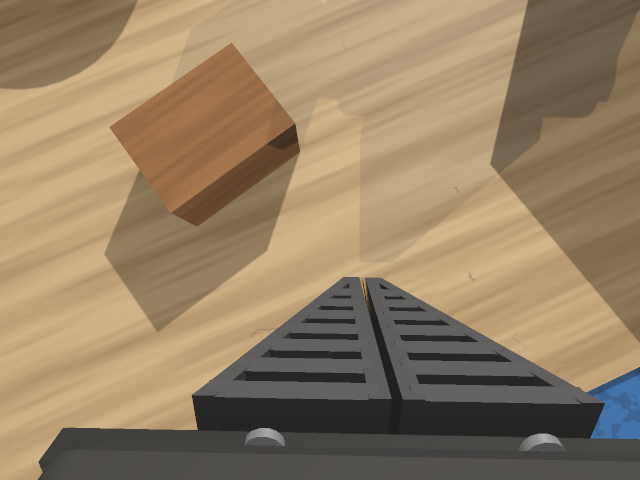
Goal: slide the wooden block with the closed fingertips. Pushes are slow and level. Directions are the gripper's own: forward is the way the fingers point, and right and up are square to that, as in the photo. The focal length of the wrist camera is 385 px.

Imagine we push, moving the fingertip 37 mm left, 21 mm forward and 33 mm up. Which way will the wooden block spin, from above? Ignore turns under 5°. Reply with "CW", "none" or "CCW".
none

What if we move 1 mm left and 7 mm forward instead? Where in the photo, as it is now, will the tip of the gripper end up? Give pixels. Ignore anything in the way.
(355, 290)

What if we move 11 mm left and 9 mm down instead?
(318, 328)

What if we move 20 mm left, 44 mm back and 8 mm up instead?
(260, 416)
